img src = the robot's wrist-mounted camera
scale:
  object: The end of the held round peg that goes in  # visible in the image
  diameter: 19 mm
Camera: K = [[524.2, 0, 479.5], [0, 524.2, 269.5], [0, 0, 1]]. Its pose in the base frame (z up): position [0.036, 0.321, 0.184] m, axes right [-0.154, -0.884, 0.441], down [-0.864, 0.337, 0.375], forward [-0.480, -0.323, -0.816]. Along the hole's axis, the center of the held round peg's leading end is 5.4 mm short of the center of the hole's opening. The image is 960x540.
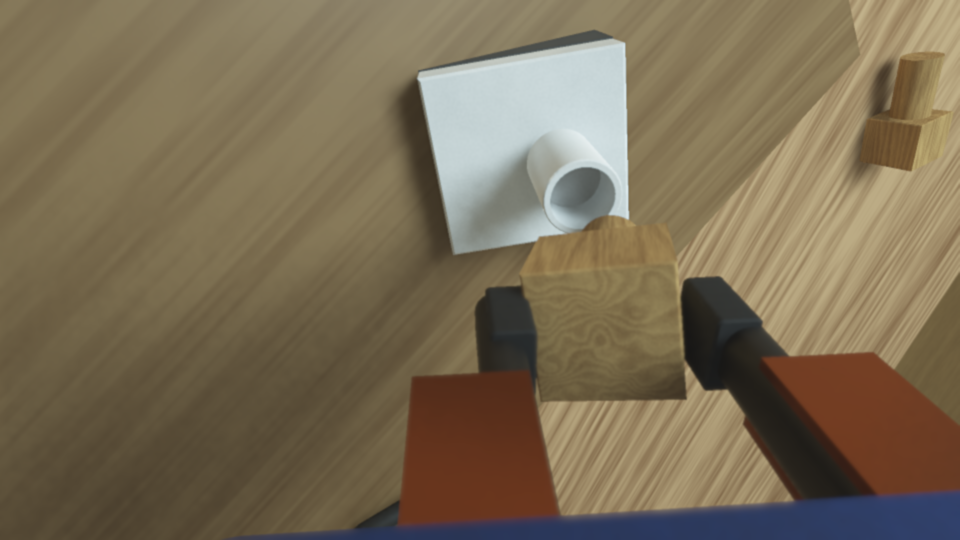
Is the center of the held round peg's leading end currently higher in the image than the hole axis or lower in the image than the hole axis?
lower
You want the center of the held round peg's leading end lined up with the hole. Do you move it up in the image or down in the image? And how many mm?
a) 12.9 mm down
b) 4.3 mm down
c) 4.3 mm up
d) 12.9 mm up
d
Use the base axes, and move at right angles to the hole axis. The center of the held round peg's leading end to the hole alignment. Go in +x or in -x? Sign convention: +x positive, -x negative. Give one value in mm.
14.0
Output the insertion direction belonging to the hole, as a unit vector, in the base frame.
[0.00, -0.40, -0.92]
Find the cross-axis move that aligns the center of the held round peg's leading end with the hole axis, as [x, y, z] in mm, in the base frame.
[14.0, 5.5, -2.4]
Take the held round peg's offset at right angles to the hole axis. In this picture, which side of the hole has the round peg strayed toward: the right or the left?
It has strayed toward the right.
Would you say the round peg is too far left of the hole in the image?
No
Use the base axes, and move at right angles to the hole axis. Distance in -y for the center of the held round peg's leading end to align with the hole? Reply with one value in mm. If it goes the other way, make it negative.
-5.5
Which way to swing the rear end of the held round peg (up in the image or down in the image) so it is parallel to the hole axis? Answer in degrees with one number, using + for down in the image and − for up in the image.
8
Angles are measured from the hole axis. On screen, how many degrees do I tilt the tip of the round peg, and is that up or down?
8°, up
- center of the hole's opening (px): (582, 198)
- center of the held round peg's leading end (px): (610, 246)
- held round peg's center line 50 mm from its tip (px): (604, 318)
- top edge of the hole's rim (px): (586, 166)
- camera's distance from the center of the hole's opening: 15.7 cm
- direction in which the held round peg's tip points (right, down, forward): [0.25, -0.34, 0.91]
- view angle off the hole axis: 25°
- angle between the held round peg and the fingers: 19°
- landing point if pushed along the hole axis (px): (605, 238)
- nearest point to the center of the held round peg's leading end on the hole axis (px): (587, 205)
